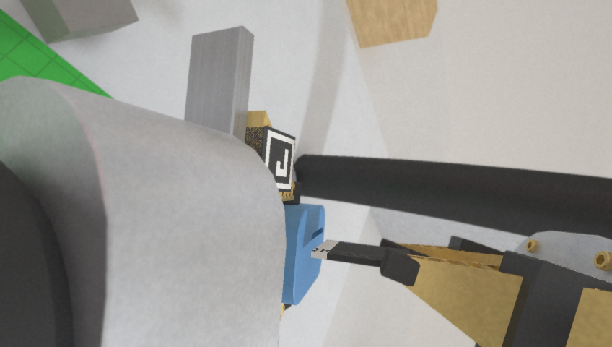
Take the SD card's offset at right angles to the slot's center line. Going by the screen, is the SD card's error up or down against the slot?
The error is down on the screen.
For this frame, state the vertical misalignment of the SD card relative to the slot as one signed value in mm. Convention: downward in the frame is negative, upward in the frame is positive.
-5.5 mm
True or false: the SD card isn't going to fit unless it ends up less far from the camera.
False
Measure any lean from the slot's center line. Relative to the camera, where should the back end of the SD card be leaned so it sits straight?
Away from the camera
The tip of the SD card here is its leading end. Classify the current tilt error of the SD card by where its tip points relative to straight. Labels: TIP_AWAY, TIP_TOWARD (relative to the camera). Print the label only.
TIP_AWAY
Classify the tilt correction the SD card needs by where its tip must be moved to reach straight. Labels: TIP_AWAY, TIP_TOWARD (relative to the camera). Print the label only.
TIP_TOWARD
